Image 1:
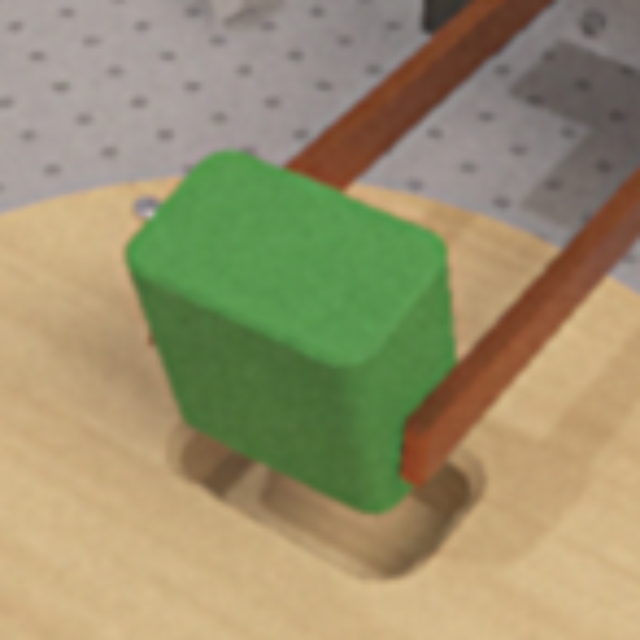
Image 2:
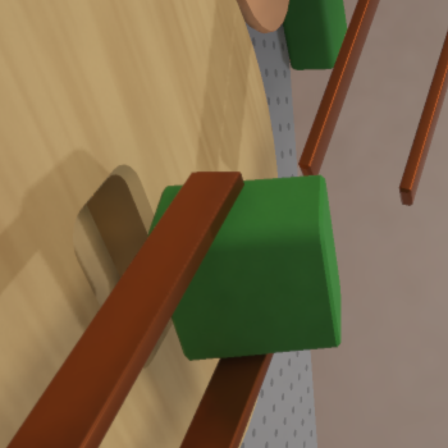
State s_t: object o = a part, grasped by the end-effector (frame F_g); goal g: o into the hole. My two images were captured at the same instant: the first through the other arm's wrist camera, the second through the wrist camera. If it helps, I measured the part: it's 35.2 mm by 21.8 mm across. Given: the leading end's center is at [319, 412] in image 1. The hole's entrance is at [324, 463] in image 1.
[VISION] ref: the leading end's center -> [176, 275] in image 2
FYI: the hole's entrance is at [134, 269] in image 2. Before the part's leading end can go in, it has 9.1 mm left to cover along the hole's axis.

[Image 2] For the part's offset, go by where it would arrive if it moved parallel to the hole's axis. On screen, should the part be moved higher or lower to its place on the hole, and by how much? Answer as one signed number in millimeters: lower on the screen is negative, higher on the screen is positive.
+1.3 mm
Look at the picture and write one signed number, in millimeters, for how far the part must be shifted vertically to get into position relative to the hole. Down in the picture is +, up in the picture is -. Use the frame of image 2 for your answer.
-1.3 mm
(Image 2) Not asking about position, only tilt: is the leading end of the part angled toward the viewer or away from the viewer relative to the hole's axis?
toward
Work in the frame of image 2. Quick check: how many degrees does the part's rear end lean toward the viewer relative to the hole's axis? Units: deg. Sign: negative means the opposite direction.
-11.2
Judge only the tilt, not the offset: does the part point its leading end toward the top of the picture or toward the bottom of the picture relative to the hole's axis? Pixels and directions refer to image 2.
down
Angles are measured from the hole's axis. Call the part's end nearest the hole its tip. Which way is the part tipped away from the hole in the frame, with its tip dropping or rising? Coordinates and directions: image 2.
dropping
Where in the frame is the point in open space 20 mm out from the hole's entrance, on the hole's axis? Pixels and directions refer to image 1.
[330, 360]
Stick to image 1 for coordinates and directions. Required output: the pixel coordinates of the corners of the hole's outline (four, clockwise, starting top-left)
[162, 455], [266, 355], [487, 471], [391, 584]
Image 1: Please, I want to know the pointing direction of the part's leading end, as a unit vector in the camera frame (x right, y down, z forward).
[0.14, 0.51, 0.85]
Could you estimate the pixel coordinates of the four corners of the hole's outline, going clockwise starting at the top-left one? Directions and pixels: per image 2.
[128, 164], [181, 297], [140, 371], [72, 233]
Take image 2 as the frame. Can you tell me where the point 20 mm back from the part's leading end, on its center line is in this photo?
[271, 267]
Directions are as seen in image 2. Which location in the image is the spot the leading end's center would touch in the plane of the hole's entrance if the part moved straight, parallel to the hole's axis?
[136, 275]
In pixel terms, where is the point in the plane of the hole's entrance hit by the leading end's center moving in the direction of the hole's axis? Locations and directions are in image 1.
[316, 457]
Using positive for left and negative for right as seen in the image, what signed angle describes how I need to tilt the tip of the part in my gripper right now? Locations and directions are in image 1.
9.1°
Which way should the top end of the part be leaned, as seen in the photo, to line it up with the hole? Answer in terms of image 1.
Right
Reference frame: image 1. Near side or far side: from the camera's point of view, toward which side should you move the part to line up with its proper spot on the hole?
Near side
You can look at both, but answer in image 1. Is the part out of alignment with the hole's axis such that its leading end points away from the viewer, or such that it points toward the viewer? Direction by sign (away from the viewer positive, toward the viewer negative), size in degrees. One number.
8.1
